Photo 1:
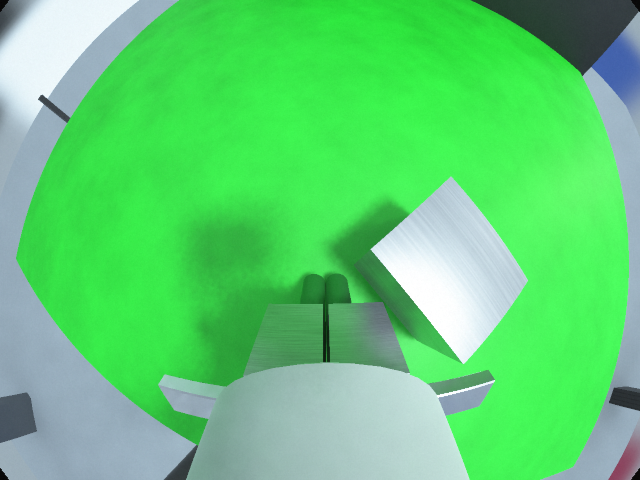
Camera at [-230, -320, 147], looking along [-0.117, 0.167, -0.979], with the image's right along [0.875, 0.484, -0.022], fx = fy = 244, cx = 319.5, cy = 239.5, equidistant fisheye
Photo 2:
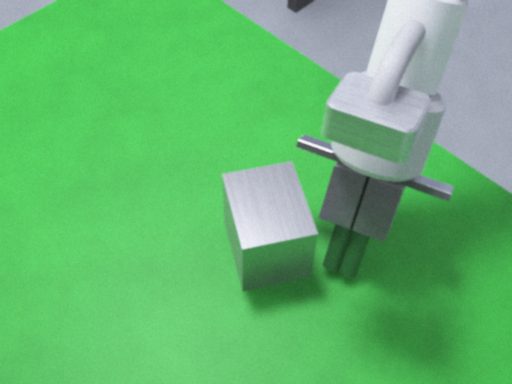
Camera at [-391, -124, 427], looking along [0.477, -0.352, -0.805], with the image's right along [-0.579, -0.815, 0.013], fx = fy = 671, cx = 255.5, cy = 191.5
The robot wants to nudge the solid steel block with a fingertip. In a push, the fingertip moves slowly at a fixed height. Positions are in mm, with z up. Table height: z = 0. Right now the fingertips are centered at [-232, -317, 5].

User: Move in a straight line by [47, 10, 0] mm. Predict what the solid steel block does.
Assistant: It slides, and turns counterclockwise by about 15° (seen from above).
